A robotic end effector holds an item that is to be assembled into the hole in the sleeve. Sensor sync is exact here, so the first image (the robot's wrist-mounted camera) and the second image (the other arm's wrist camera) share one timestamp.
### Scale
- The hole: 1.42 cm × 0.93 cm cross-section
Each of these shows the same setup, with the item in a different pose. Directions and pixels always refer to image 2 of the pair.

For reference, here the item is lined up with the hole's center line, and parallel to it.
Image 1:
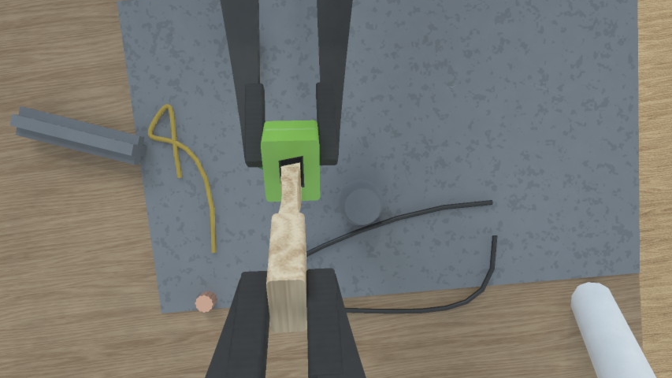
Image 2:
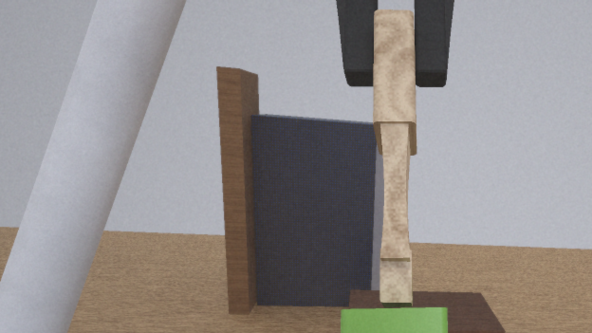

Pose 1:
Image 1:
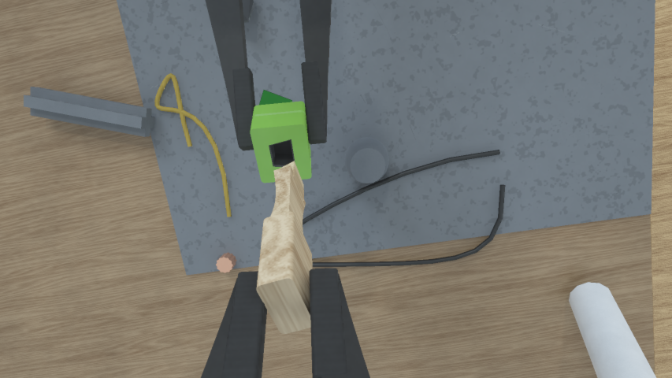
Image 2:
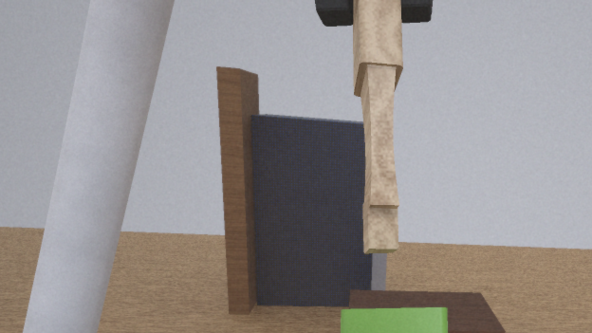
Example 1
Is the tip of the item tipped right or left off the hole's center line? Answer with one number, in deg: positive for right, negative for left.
1
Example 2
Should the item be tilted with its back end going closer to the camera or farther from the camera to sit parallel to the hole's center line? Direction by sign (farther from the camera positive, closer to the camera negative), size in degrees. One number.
7
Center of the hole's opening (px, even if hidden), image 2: (397, 314)
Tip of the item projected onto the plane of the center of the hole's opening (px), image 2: (381, 315)
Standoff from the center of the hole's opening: 16.8 mm

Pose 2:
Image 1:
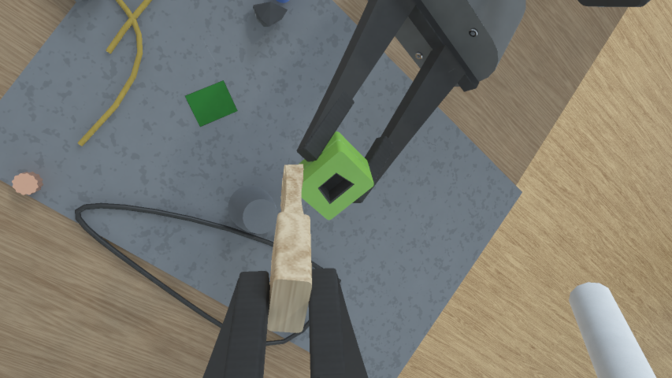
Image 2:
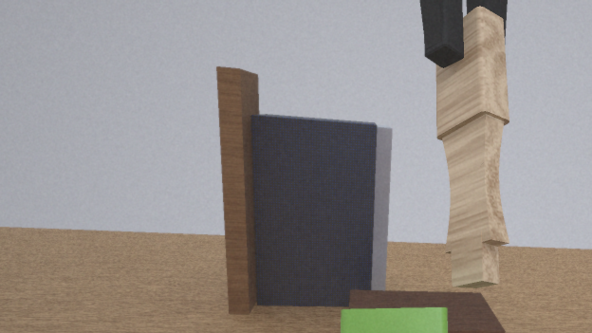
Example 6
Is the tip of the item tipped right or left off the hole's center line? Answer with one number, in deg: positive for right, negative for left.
0
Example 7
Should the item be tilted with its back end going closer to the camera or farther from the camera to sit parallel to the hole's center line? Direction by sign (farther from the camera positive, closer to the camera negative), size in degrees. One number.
0
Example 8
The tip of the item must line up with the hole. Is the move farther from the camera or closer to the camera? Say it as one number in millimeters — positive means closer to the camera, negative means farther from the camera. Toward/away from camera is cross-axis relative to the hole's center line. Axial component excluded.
6.6
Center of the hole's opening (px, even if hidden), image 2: (397, 314)
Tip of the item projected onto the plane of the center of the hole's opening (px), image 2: (478, 315)
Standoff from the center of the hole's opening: 8.4 mm

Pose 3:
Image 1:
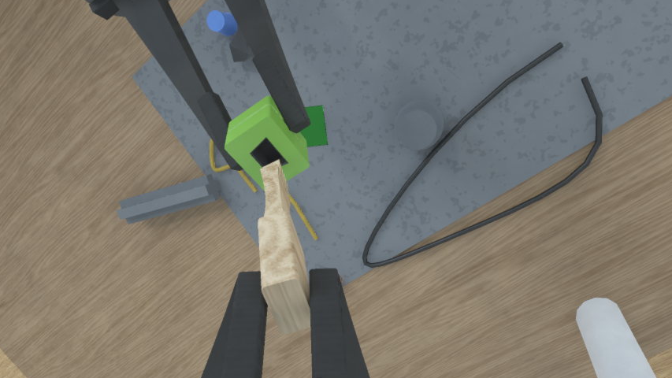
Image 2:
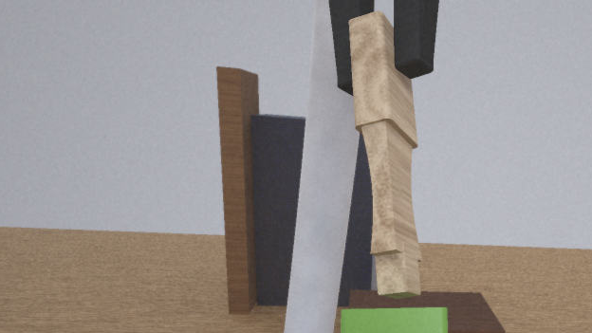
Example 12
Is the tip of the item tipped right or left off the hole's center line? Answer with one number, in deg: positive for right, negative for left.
4
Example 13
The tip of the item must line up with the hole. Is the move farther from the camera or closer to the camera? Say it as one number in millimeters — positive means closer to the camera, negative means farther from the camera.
5.4
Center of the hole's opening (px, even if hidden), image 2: (397, 314)
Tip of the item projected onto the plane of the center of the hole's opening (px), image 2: (401, 317)
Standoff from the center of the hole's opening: 5.9 mm

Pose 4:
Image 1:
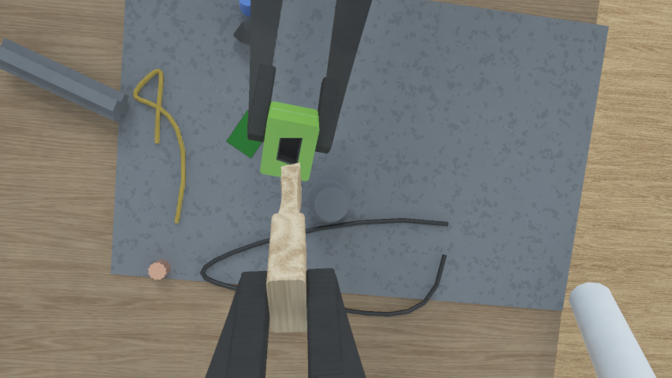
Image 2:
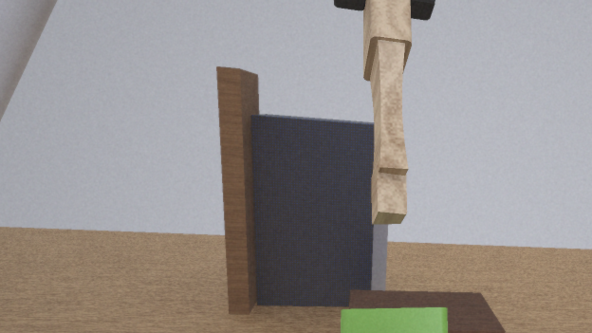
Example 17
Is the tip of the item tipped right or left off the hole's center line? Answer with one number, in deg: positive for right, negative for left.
1
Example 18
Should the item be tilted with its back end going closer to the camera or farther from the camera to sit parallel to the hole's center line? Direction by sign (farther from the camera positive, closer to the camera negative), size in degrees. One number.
0
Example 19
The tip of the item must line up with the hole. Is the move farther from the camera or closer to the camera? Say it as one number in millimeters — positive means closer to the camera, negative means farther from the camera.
-0.9
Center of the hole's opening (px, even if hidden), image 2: (397, 314)
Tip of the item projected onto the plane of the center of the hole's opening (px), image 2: (389, 314)
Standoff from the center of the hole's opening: 25.3 mm

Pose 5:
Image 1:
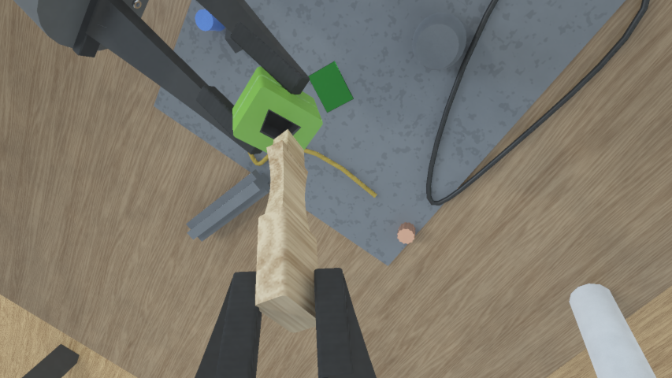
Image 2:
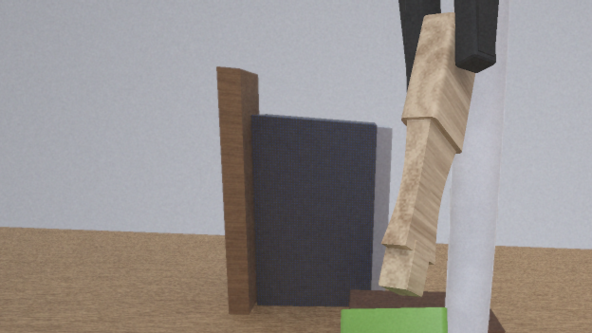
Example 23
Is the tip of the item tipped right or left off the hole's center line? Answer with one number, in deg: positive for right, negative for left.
-11
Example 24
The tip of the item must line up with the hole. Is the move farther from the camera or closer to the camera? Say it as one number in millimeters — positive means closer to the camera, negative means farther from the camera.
4.3
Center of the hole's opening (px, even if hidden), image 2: (397, 314)
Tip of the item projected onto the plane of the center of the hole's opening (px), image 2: (402, 316)
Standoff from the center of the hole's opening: 6.6 mm
